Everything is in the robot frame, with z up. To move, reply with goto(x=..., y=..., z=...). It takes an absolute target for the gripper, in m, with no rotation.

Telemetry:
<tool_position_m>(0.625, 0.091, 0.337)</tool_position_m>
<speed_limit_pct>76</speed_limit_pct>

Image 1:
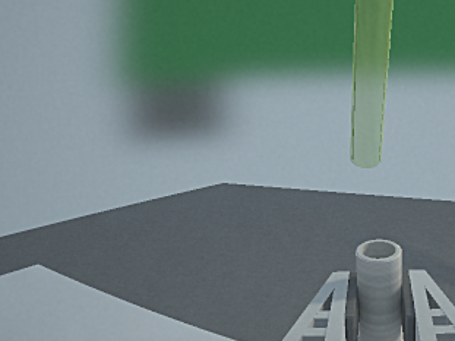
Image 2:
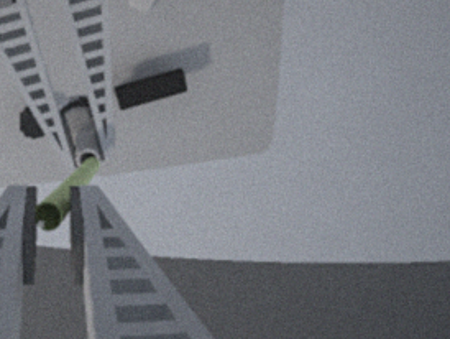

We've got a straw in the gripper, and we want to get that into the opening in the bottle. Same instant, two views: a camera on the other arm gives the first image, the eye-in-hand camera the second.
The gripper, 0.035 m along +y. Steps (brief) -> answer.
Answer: Now at (0.625, 0.091, 0.337)
Move by (0.000, 0.035, 0.000)
x: 0.625 + 0.000 = 0.625
y: 0.091 + 0.035 = 0.126
z: 0.337 + 0.000 = 0.337
Answer: goto(x=0.625, y=0.126, z=0.337)
